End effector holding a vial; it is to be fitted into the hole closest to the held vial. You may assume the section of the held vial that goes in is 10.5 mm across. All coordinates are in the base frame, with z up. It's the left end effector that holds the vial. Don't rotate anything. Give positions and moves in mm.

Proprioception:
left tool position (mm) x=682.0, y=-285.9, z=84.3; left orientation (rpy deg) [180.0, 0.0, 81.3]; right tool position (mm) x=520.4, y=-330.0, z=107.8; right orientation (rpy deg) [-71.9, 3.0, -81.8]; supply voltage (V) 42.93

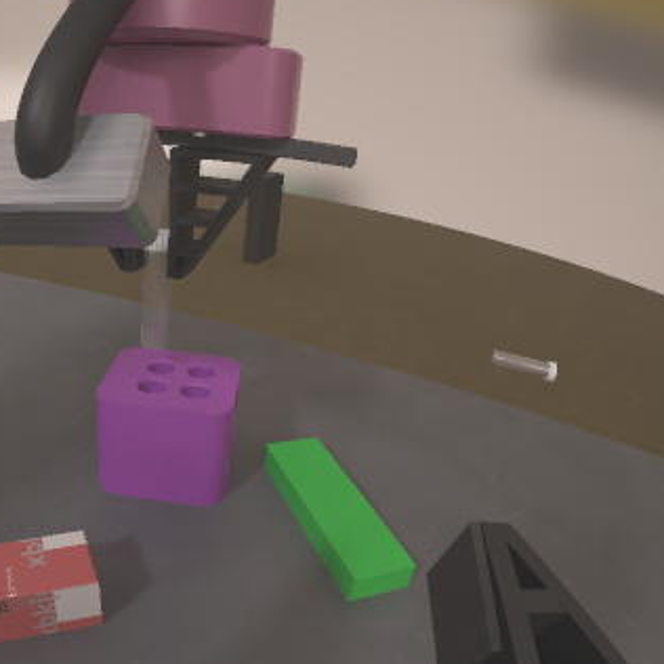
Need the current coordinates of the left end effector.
x=682.0, y=-285.9, z=84.3
